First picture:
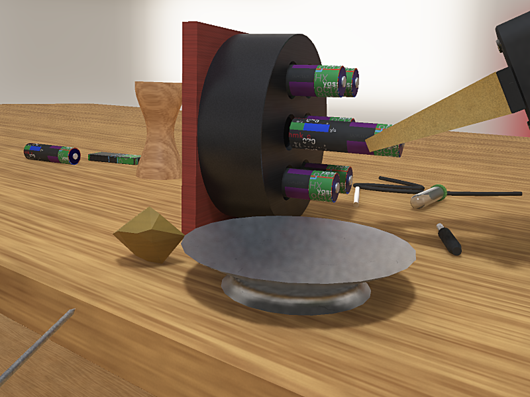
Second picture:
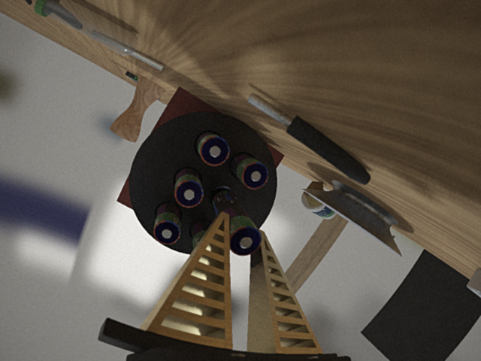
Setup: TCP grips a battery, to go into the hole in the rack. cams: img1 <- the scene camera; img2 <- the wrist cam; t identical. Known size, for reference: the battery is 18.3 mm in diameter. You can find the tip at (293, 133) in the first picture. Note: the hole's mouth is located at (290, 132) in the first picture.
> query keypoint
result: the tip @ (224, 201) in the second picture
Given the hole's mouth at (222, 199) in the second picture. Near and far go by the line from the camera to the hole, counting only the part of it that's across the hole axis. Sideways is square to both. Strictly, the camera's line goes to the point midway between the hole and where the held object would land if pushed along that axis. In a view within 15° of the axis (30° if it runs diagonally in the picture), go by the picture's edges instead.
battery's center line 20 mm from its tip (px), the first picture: (325, 135)
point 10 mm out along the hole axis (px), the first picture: (305, 133)
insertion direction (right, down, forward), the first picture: [-0.92, -0.11, 0.38]
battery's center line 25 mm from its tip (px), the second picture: (230, 213)
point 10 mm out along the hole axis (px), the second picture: (224, 204)
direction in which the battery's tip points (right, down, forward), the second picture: [-0.24, -0.24, 0.94]
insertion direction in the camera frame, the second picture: [-0.25, -0.26, 0.93]
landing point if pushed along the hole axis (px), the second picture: (223, 200)
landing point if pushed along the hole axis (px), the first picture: (289, 132)

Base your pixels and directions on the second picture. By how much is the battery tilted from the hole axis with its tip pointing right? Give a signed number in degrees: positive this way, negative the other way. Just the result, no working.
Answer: +0.1

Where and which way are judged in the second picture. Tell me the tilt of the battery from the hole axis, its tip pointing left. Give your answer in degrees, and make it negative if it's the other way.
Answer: -0.1

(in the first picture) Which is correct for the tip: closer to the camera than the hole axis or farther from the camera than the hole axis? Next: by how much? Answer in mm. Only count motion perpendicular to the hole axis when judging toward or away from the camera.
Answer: 1.3 mm closer

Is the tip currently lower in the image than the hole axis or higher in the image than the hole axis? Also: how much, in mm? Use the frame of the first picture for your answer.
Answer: 0.2 mm lower
